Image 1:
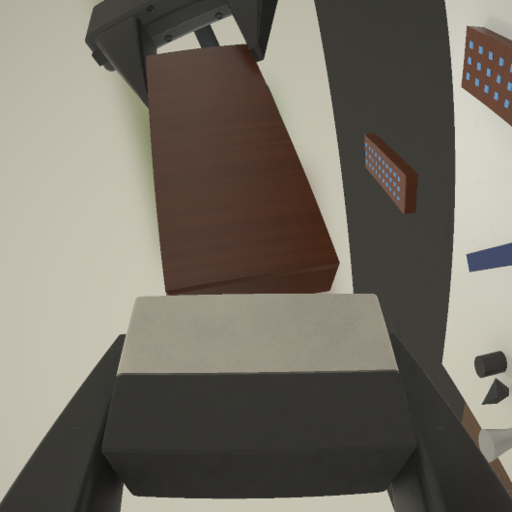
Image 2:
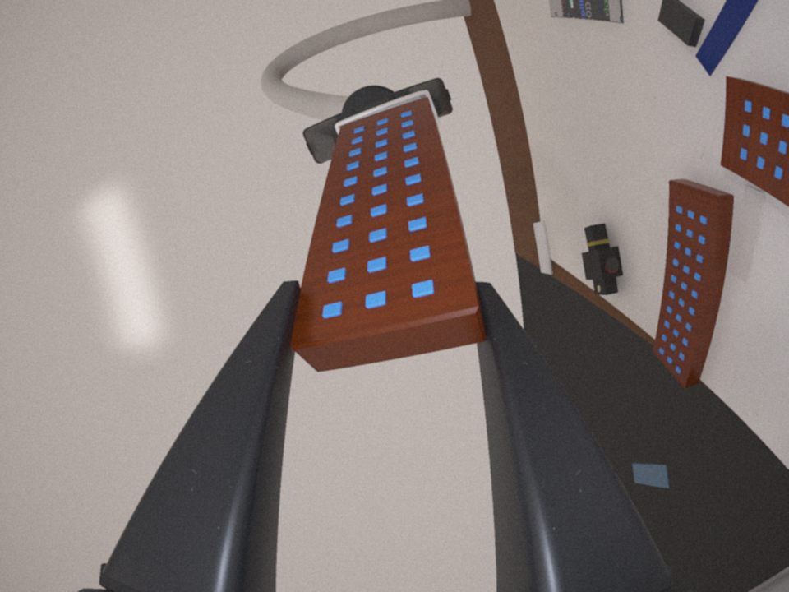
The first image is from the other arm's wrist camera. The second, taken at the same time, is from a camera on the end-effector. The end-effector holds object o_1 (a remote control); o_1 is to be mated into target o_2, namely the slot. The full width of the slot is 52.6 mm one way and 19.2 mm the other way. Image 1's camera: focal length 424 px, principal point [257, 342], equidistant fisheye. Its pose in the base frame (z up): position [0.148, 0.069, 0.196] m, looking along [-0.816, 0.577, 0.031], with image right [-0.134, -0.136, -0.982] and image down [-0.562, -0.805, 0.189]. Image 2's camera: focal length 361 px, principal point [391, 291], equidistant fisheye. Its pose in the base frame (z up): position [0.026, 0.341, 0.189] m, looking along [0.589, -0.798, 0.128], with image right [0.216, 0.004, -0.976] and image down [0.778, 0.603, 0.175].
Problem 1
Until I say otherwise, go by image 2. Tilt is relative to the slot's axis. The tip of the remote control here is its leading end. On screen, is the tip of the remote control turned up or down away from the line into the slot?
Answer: up

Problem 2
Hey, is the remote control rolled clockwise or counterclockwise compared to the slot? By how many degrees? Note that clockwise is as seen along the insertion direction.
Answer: 0 degrees

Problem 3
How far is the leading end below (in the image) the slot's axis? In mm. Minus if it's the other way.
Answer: -2.6

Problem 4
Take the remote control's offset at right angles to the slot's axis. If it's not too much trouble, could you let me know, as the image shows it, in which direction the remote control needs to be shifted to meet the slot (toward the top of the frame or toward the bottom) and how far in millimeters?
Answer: Toward the bottom of the frame, 2.6 mm

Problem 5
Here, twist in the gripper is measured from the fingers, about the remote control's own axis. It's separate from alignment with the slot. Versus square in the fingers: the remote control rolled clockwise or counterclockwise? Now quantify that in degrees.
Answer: counterclockwise, 21 degrees

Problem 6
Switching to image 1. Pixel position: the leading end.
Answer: [254, 292]

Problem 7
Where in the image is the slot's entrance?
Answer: [256, 328]

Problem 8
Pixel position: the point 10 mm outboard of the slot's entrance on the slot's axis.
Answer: [255, 300]

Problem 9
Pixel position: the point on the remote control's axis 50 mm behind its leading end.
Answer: [225, 170]

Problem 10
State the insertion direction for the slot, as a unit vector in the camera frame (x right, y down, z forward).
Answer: [0.02, 0.76, -0.65]

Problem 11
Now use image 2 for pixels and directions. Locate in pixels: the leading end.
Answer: [388, 121]

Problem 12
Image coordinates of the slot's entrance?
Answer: [388, 124]

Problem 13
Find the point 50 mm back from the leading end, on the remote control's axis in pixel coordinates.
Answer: [387, 168]

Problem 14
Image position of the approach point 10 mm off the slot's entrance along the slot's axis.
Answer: [389, 125]

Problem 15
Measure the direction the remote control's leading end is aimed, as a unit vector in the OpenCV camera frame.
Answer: [0.00, -0.76, 0.65]

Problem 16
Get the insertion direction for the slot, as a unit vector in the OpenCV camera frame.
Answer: [-0.08, -0.50, 0.86]

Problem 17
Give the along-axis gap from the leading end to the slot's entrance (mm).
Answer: 16.2 mm

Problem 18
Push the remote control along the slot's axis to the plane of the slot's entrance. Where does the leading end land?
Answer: [386, 120]

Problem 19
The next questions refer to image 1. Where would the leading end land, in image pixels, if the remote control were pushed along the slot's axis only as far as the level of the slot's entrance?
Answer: [255, 335]
